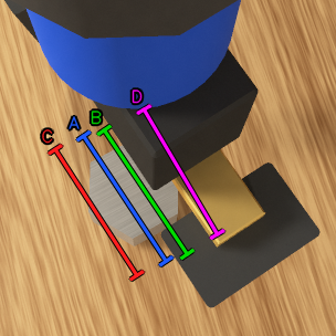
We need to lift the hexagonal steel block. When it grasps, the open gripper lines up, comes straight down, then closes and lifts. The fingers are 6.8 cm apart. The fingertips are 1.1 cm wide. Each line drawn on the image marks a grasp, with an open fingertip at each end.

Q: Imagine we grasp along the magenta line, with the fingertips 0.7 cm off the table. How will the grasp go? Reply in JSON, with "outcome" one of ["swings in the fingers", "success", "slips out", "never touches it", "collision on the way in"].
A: {"outcome": "slips out"}
